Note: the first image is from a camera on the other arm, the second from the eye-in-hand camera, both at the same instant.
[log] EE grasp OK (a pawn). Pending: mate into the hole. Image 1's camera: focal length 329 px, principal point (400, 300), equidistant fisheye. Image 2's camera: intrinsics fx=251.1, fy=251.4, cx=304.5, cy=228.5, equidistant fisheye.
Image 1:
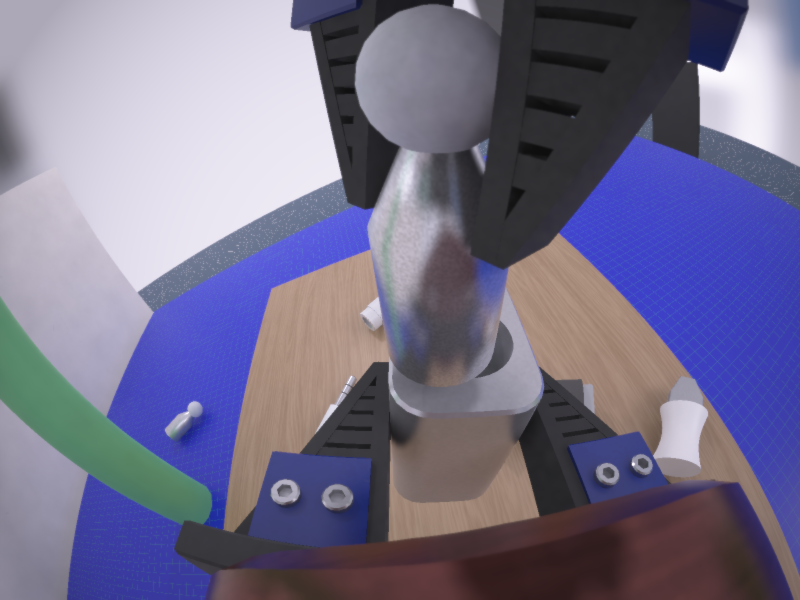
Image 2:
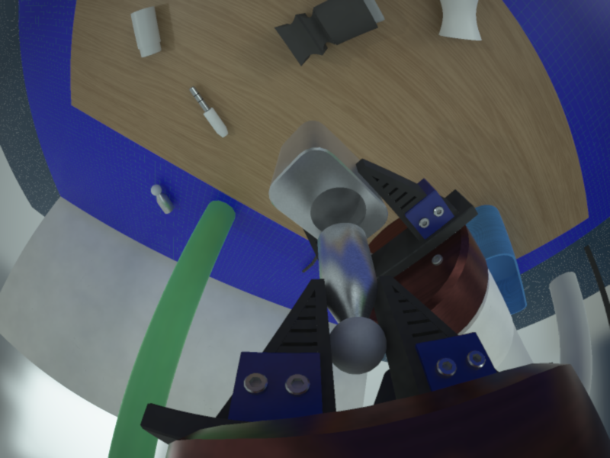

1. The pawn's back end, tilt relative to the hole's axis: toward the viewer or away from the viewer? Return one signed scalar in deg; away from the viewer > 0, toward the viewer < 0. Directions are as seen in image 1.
-6

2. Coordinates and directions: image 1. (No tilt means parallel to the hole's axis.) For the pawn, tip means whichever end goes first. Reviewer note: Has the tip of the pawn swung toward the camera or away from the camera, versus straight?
The tip has swung 6° away from the camera.

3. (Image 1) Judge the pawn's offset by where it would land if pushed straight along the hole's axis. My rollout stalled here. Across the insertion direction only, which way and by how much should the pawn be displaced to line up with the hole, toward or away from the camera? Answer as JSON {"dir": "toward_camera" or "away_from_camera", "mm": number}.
{"dir": "away_from_camera", "mm": 8.0}

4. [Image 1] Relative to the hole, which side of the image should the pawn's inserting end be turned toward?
Left

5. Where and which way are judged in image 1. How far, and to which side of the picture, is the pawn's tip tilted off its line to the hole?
3° to the right

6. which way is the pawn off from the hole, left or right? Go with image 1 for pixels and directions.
left
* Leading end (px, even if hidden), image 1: (440, 343)
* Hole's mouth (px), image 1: (462, 337)
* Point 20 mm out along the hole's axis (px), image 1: (476, 250)
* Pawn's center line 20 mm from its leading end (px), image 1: (441, 246)
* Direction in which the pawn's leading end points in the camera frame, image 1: [0.08, 0.73, 0.68]
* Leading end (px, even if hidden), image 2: (341, 240)
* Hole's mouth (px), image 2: (338, 212)
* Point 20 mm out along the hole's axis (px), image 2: (345, 246)
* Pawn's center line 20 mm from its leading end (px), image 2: (348, 284)
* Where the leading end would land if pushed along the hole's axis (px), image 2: (340, 231)
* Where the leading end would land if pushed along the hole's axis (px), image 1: (438, 364)
